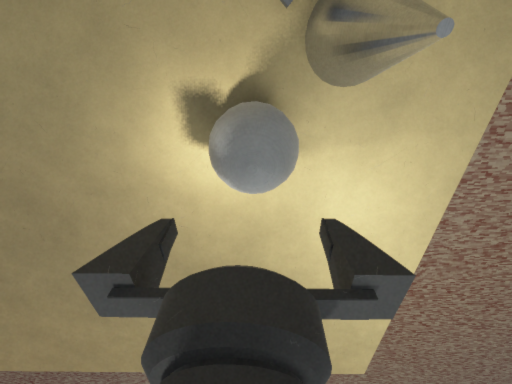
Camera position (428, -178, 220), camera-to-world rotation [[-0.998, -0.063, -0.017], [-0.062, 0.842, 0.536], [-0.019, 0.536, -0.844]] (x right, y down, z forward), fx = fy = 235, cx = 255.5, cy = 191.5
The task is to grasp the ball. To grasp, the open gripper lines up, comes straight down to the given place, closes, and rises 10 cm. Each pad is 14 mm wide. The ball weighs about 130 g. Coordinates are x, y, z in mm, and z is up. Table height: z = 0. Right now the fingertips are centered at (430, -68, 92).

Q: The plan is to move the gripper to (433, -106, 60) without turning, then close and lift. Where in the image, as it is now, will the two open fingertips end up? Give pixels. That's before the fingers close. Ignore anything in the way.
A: (179, 158) and (317, 157)

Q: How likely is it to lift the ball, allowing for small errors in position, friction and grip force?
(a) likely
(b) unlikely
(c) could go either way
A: b

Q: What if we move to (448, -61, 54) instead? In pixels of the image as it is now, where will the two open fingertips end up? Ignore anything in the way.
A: (169, 201) and (287, 201)

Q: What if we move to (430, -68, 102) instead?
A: (172, 235) and (323, 235)

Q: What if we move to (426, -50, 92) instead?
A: (184, 243) and (320, 243)
